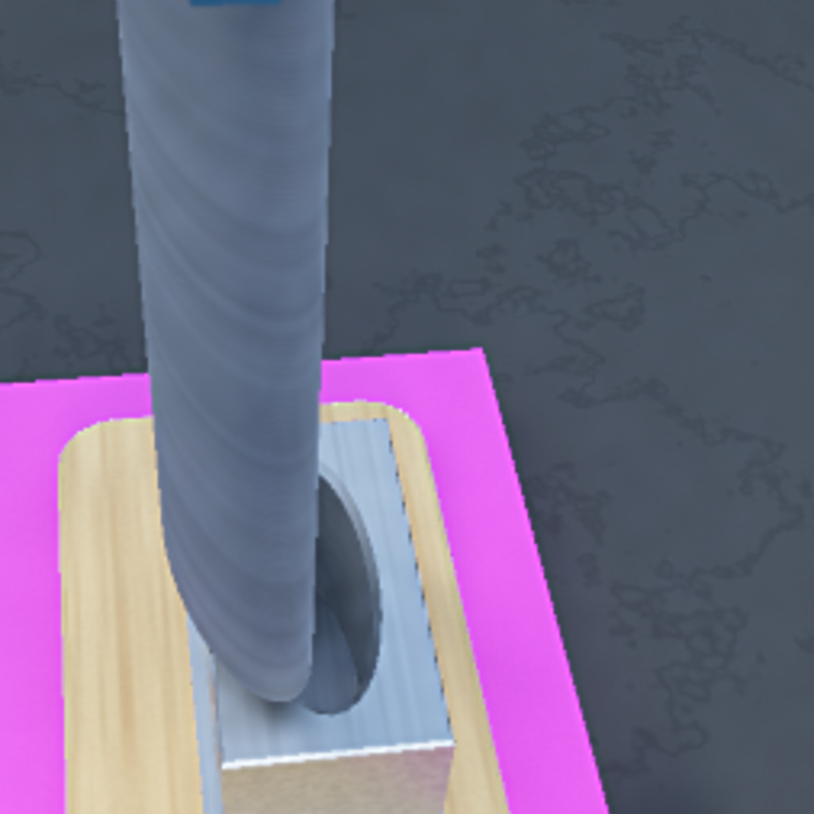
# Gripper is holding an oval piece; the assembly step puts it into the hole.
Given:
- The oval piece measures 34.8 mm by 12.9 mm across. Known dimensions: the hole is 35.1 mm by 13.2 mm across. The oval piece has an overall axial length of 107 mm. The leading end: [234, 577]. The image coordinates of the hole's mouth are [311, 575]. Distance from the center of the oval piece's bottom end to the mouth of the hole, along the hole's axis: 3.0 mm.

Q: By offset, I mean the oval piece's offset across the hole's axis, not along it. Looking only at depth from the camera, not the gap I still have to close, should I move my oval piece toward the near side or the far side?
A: Toward the far side.
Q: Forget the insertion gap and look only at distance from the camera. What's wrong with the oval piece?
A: Too close to the camera.
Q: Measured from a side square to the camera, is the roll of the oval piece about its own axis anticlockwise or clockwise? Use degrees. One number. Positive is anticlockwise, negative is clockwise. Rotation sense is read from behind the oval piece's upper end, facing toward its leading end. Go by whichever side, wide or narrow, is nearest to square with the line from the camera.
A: +17.7
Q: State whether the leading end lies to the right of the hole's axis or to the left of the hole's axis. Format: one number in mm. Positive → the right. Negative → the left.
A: -9
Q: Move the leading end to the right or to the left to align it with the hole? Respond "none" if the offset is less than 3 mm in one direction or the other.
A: Right
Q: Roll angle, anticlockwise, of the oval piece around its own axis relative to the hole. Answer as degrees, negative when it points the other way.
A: +13.9
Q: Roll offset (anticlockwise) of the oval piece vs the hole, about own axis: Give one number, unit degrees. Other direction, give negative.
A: +13.9
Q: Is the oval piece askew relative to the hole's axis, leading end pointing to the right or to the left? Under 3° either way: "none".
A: none
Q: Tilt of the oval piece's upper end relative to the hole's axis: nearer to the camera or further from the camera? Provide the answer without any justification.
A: Further
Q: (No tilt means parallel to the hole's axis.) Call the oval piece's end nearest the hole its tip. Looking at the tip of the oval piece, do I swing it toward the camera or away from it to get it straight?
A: Away
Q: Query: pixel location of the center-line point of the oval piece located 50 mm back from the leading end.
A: [222, 217]
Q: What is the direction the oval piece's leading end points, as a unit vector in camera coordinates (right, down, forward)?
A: [-0.02, 0.66, 0.75]
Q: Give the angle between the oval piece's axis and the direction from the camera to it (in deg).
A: 38.4°
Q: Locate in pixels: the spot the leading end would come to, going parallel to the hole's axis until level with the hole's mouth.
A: [234, 593]
